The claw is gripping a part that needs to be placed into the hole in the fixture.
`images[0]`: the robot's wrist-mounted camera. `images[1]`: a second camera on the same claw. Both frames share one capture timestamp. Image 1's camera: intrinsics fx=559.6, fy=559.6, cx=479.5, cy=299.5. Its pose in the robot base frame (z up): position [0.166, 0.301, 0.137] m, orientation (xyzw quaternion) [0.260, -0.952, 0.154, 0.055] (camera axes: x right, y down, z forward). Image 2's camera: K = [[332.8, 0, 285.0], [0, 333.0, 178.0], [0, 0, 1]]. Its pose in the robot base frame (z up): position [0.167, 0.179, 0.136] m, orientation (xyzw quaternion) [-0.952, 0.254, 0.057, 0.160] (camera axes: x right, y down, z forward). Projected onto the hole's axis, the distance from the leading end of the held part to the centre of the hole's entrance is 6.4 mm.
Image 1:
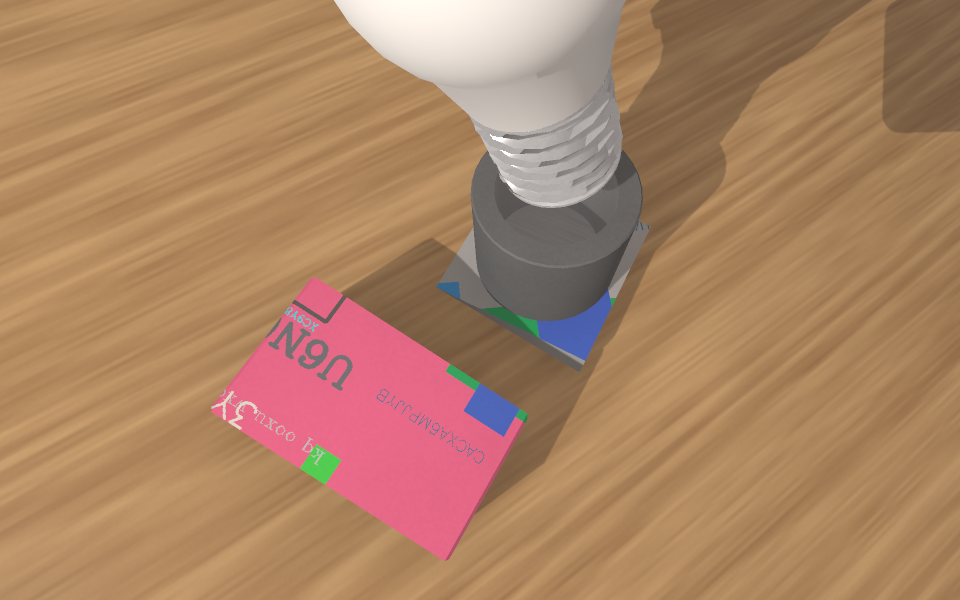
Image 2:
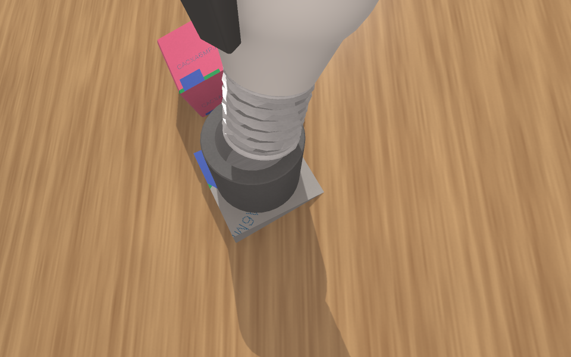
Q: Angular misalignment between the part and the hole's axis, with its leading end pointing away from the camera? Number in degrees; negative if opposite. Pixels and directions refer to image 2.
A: -13

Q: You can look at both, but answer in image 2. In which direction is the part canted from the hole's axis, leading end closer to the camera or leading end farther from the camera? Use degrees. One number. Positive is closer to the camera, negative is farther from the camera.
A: 13

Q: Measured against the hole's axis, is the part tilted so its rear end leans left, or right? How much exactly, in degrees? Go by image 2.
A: Right, 9°

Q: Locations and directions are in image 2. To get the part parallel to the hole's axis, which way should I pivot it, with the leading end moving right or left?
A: Right
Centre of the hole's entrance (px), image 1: [556, 190]
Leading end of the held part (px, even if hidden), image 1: [559, 156]
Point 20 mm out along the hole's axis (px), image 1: [566, 127]
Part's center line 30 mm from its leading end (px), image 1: [525, 47]
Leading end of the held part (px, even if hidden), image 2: [261, 132]
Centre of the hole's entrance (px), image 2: [253, 135]
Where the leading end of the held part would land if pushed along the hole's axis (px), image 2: [261, 142]
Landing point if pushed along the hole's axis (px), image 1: [556, 174]

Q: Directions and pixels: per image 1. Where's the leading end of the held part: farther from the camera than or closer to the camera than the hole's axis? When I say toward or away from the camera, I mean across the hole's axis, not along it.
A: Farther
